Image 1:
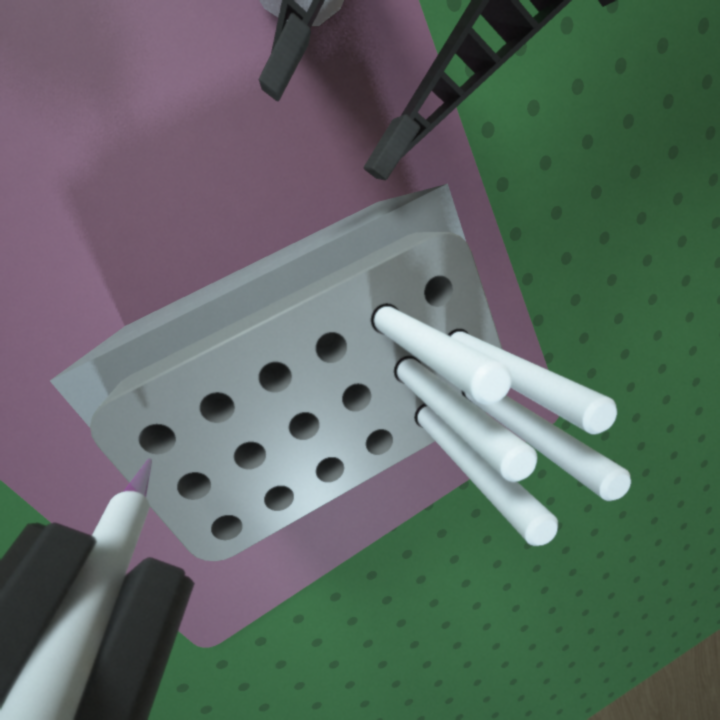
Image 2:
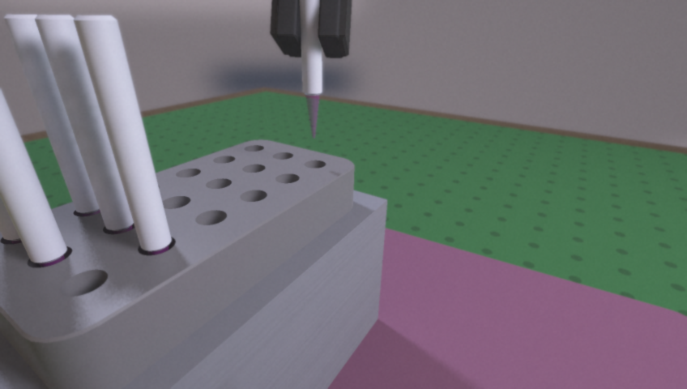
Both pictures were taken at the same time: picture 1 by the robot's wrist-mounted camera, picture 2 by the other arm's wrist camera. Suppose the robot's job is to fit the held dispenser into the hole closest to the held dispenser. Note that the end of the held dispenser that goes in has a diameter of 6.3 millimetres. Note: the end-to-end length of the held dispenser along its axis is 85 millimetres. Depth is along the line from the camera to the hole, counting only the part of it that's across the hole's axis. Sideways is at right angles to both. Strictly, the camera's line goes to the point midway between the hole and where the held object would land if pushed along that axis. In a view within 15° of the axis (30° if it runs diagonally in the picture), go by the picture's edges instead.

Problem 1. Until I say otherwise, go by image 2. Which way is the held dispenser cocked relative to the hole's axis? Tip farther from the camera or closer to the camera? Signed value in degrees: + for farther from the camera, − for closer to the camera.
0

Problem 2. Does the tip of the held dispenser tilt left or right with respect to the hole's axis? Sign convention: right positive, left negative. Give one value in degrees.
0

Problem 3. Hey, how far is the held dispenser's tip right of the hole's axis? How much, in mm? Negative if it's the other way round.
-0.4
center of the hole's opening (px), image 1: (157, 439)
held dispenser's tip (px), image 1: (149, 460)
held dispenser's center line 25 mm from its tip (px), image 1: (124, 517)
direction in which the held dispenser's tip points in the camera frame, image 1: [-0.26, -0.29, 0.92]
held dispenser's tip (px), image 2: (313, 137)
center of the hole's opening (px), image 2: (315, 164)
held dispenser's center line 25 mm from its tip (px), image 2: (312, 83)
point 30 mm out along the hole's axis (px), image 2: (313, 103)
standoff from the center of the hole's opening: 13.7 mm
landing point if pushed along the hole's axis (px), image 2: (314, 164)
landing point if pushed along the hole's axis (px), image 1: (159, 437)
